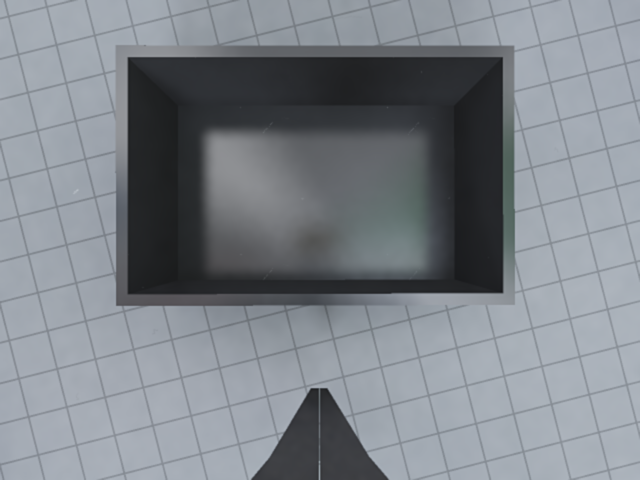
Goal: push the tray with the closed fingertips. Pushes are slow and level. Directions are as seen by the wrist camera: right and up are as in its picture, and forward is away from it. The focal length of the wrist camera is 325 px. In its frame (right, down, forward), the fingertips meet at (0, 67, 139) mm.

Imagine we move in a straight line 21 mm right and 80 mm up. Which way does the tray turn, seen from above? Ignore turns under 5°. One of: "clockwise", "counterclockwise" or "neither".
counterclockwise

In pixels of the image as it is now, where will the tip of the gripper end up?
(368, 207)
